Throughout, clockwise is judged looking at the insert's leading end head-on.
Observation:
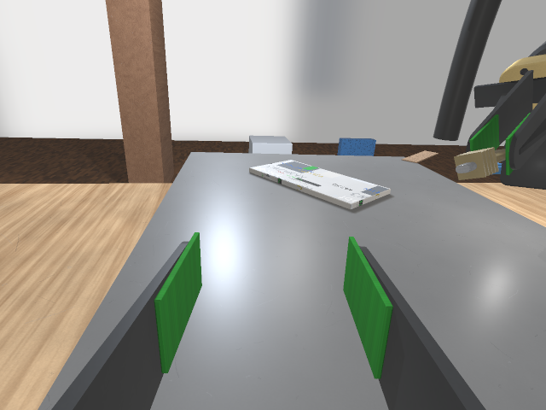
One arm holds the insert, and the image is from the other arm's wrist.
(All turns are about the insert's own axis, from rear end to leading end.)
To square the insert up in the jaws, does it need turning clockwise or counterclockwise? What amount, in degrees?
Clockwise, 13°
